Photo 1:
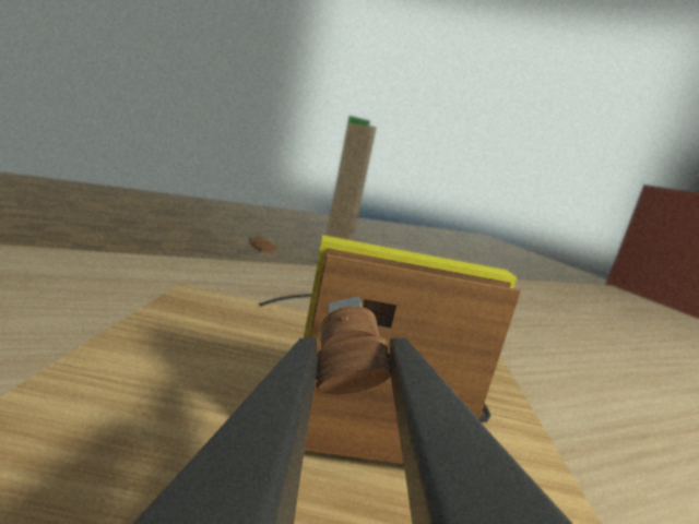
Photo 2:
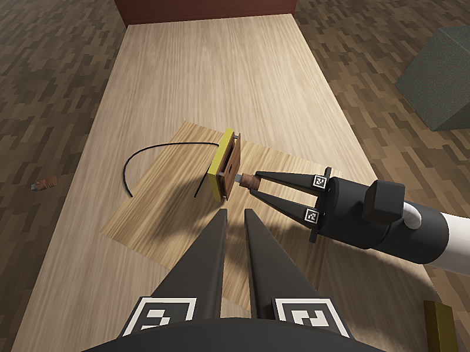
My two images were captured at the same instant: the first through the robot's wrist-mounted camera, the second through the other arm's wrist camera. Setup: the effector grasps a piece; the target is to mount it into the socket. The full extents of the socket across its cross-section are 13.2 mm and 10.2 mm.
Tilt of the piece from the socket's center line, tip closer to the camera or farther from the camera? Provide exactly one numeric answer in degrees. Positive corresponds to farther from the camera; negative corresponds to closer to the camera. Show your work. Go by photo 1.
If it were straight, the piece would be seen about 22° from end-on
It's seen about 35° from end-on
Its rear end leans 35 - 22 = 13° farther from the camera, so its tip points closer to the camera
Answer: -13

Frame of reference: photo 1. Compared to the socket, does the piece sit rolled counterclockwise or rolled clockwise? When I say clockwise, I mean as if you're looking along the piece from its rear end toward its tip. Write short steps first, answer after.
Across its tip, its midline runs from x=332, y=311 to x=361, y=304
Matched to the socket, that would run from x=332, y=306 to x=361, y=310
So it's rolled about 26° counterclockwise
Answer: counterclockwise

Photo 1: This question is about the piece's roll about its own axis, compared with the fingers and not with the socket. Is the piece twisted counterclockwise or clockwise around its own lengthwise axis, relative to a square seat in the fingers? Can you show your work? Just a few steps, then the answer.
Across its tip, its midline runs from x=332, y=311 to x=361, y=304
Square in the fingers, that would run from x=332, y=308 to x=361, y=307
So it's rolled about 13° counterclockwise
Answer: counterclockwise

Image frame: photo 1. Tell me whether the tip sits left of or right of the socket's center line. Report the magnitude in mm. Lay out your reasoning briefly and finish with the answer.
Tip at x=346, y=308, socket at x=377, y=314
Gap along the axis ≈ 11.2 mm
Pushed straight in, it lands at x=345, y=297
Its miss has a component of 28.5 px left
Scale that way ≈ 2.48 px/mm
Offset = 28.5 / 2.48 = 11.5 mm
Answer: 11.5 mm left

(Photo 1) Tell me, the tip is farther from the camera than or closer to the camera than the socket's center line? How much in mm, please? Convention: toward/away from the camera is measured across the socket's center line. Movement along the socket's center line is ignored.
9.4 mm closer

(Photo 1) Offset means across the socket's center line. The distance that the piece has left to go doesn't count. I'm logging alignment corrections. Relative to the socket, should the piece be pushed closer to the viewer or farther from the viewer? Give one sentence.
It should be pushed farther from the viewer.

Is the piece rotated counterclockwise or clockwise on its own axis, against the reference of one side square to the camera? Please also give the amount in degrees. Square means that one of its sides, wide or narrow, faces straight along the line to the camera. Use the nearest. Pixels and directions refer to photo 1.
9 deg counterclockwise

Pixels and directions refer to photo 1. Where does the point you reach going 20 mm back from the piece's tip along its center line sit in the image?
x=350, y=342

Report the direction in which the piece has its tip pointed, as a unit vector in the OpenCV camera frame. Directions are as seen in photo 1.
[-0.07, -0.49, 0.87]

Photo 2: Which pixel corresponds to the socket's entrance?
x=230, y=169

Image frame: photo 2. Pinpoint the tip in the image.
x=234, y=177

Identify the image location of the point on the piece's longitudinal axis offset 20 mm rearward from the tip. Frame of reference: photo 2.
x=247, y=181

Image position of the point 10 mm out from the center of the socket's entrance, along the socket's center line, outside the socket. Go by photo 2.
x=236, y=170

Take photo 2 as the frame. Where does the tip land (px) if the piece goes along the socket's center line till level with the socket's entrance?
x=227, y=175
